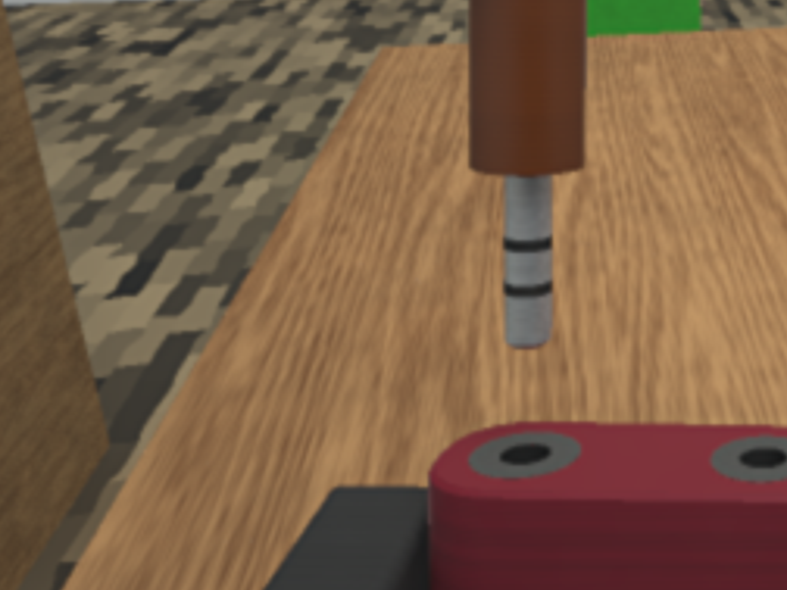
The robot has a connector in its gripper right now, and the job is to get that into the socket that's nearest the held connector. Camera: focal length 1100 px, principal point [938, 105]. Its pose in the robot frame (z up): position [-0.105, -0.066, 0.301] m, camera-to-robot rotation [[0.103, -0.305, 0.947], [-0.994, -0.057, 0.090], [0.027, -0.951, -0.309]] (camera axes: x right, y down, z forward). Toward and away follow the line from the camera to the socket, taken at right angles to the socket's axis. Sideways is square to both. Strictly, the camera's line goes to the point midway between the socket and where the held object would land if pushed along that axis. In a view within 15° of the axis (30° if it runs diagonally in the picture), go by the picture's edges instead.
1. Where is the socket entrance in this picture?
[525, 454]

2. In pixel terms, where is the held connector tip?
[528, 344]

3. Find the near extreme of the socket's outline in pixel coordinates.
[525, 465]

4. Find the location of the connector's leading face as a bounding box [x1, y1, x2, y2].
[511, 339, 544, 349]

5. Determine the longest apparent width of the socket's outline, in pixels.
53

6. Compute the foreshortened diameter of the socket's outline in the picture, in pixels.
21

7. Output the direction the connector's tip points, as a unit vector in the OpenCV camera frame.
[-0.05, 0.99, 0.12]

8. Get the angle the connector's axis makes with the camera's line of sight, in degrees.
71.2

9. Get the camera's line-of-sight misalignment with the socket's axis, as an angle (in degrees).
66.1

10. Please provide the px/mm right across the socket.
12.7

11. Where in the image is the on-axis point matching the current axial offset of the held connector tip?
[525, 317]

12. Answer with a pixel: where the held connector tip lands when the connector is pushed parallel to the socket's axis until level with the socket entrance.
[527, 491]

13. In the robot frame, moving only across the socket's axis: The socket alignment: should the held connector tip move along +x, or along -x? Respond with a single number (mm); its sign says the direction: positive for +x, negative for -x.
6

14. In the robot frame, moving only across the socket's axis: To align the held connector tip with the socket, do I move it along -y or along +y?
+y

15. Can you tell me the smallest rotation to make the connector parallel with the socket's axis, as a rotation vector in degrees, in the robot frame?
[0, 0, 0]

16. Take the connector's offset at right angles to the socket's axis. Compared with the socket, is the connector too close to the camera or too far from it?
Too close

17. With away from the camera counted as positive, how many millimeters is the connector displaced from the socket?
-7 mm

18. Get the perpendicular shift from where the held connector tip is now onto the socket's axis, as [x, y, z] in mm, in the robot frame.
[6.0, 3.1, -1.2]

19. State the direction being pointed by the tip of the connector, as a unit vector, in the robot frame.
[-0.20, 0.00, -0.98]

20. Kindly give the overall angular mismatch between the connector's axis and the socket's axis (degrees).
0.0
